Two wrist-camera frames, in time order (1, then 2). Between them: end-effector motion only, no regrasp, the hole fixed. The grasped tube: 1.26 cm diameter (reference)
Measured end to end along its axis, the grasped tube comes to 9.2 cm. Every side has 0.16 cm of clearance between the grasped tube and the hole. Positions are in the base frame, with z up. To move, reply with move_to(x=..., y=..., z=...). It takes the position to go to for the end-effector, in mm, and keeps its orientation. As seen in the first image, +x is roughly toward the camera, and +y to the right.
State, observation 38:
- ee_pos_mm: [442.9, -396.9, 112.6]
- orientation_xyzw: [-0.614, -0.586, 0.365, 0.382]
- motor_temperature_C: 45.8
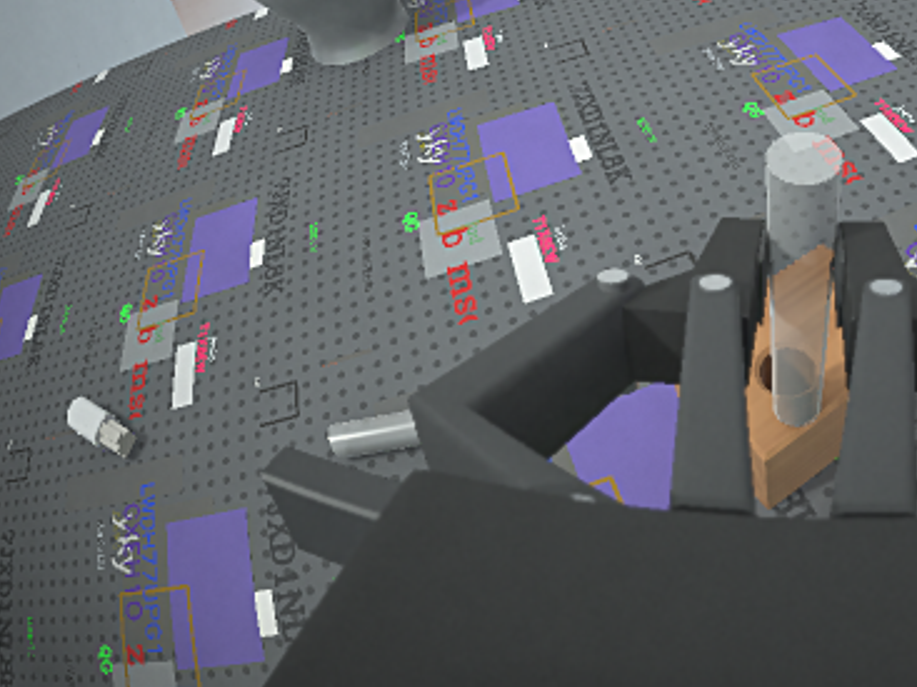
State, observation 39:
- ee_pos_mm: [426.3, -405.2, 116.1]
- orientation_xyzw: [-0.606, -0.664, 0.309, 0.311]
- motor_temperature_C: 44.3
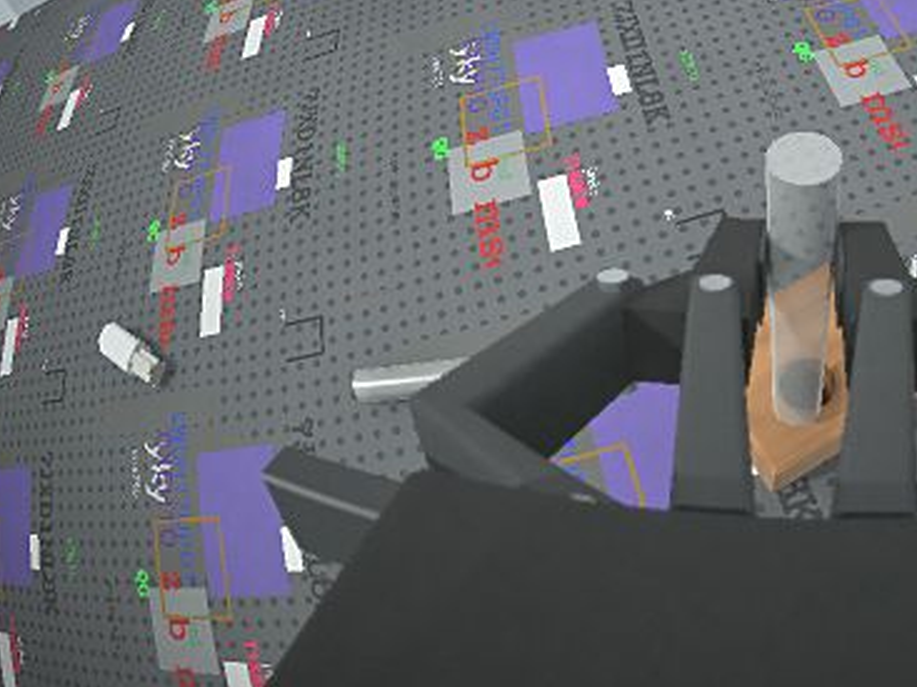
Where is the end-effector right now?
[426.3, -405.2, 116.1]
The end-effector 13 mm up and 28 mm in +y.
move_to(x=426.3, y=-377.2, z=129.1)
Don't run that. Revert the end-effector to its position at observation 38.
move_to(x=442.9, y=-396.9, z=112.6)
